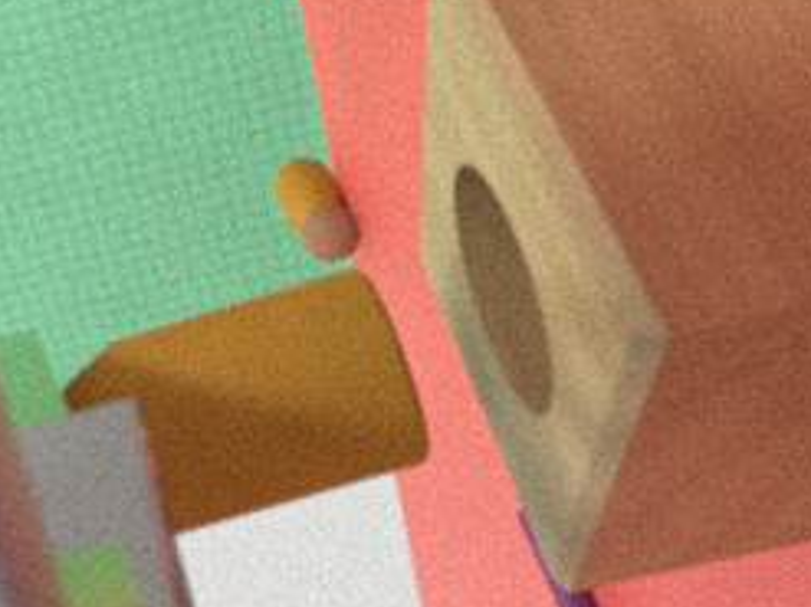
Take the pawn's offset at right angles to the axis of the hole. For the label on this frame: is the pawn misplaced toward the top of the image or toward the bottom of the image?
Bottom

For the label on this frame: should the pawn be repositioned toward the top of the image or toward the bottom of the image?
Top

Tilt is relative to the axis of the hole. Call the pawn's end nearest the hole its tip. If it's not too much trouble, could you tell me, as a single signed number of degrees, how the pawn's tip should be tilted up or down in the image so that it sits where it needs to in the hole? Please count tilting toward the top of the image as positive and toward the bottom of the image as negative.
-3°

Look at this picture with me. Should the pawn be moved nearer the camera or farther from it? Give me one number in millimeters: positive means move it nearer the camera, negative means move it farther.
+12.8 mm

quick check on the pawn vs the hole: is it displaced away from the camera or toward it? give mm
away from the camera, 12.8 mm

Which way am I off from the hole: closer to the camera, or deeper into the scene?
Deeper into the scene.
